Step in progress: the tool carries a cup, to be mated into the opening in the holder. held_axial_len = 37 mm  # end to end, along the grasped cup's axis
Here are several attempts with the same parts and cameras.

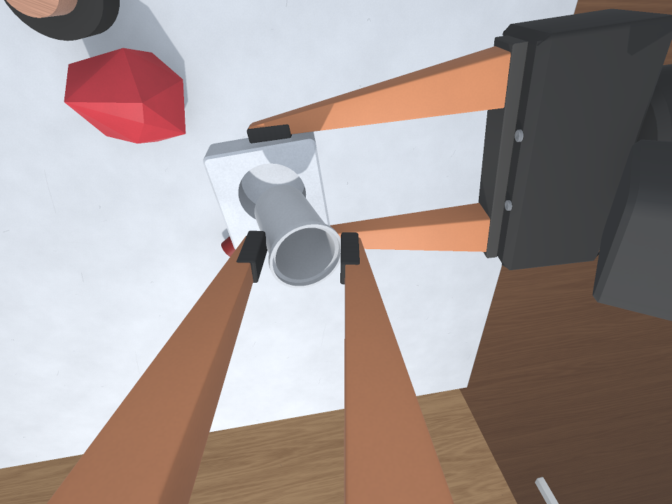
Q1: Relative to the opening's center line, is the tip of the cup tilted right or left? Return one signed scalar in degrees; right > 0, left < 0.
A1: -15
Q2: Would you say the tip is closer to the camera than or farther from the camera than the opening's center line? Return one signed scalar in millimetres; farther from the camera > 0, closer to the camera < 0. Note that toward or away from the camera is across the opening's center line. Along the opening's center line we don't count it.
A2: -2.9
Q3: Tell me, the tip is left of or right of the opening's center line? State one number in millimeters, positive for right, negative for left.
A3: 4.0
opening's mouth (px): [272, 195]
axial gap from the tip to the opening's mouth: 18.7 mm

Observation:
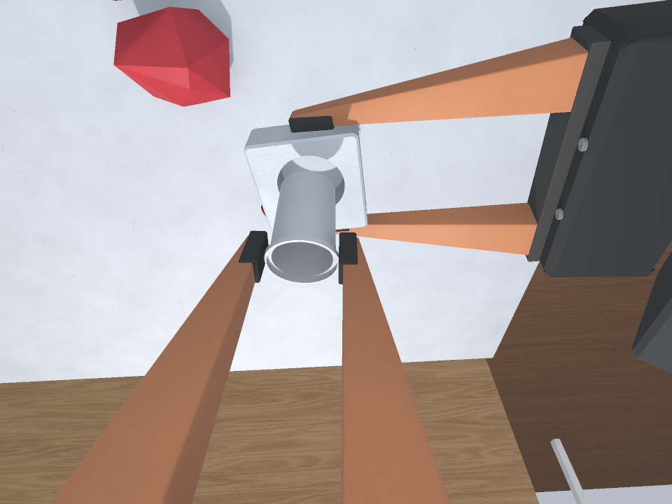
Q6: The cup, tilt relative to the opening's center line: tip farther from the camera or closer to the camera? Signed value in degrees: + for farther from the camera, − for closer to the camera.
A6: -9
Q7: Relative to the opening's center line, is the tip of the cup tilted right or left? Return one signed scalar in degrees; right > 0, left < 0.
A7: -2
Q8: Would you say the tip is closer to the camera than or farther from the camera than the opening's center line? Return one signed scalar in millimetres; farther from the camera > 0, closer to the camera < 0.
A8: -8.3
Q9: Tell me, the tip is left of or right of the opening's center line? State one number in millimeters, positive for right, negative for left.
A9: -1.0
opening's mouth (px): [311, 185]
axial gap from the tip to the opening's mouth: 16.9 mm

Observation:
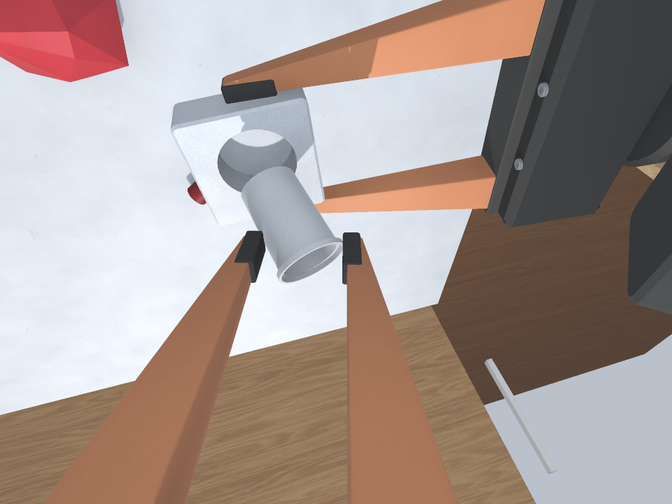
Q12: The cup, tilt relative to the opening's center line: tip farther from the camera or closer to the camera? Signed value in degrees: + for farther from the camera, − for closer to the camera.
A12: -19
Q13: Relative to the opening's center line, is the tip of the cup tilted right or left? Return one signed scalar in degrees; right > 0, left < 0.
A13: -18
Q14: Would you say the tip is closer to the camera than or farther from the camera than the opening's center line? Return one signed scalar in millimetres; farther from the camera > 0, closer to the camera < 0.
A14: 3.6
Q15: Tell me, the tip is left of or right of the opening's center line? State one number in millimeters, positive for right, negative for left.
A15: 2.6
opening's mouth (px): [258, 164]
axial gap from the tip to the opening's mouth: 9.7 mm

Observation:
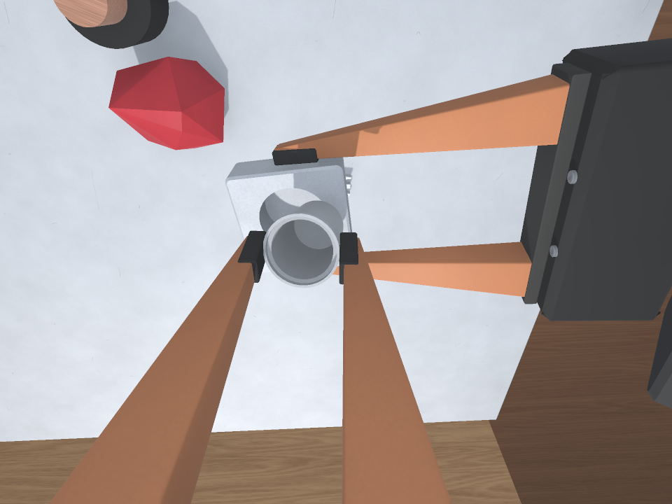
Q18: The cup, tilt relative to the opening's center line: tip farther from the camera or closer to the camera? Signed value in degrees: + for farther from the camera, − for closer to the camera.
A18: 16
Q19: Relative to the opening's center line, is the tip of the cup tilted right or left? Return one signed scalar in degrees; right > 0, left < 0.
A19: 8
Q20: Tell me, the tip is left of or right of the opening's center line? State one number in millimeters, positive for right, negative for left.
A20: 10.6
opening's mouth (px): [294, 220]
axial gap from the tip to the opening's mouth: 3.6 mm

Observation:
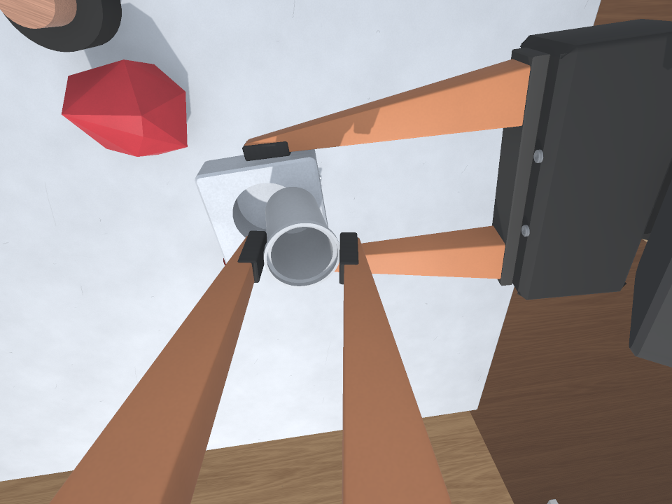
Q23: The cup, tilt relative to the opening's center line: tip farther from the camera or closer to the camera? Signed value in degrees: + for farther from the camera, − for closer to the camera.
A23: 2
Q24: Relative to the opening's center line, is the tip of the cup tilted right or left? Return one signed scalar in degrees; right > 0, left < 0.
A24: -7
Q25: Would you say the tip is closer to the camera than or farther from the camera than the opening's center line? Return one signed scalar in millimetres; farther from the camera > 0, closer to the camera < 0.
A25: -4.4
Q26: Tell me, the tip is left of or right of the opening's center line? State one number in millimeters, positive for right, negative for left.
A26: 9.5
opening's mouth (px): [269, 216]
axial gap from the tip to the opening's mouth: 1.6 mm

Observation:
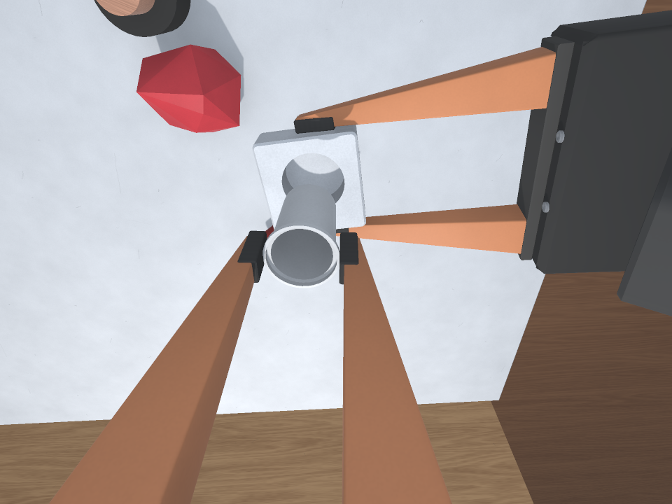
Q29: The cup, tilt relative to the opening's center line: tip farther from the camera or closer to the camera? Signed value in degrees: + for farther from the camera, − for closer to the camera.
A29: 0
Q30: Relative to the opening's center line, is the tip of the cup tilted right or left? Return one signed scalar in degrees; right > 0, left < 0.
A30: 0
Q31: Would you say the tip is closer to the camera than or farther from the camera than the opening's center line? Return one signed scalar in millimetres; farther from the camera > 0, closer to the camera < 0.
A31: -2.1
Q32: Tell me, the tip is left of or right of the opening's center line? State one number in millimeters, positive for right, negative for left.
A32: 0.3
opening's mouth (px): [313, 183]
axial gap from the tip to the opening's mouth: 29.7 mm

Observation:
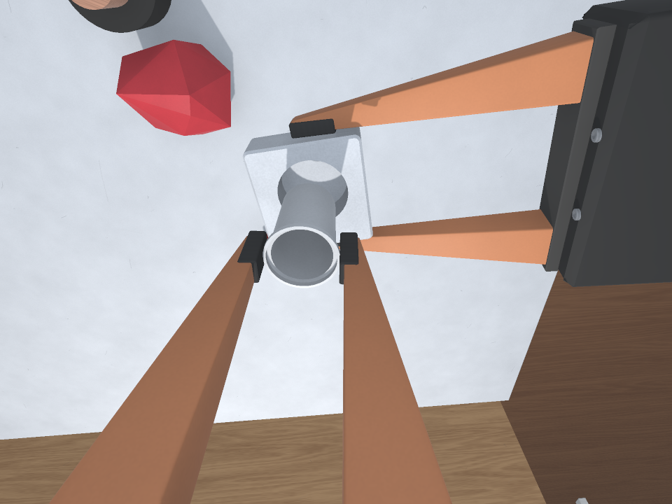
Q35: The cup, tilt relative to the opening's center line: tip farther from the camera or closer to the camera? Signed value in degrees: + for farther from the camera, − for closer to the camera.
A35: 0
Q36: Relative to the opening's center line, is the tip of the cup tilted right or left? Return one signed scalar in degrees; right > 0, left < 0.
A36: 1
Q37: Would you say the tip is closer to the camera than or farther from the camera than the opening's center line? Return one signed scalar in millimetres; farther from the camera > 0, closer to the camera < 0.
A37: 2.6
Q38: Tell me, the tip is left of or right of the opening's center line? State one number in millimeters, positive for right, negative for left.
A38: -0.9
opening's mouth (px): [312, 193]
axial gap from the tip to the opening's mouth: 7.9 mm

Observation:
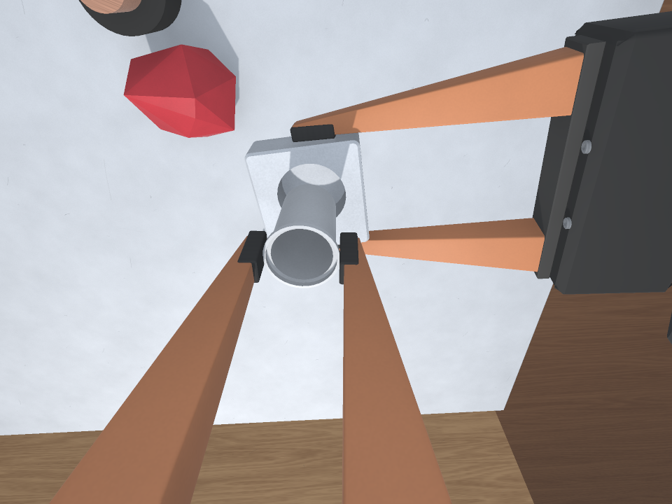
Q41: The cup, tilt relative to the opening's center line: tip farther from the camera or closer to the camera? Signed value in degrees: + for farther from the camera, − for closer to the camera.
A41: 0
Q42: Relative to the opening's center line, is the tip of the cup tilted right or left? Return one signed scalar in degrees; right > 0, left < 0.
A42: 0
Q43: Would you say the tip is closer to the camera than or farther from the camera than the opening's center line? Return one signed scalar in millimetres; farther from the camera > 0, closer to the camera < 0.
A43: 0.0
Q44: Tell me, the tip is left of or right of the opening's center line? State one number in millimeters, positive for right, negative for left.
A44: 0.0
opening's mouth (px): [311, 196]
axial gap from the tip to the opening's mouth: 11.5 mm
